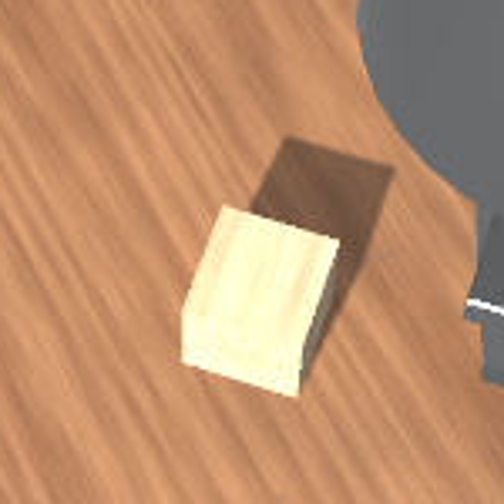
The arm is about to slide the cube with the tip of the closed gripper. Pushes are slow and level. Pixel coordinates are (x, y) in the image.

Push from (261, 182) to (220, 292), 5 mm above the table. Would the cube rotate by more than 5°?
Yes
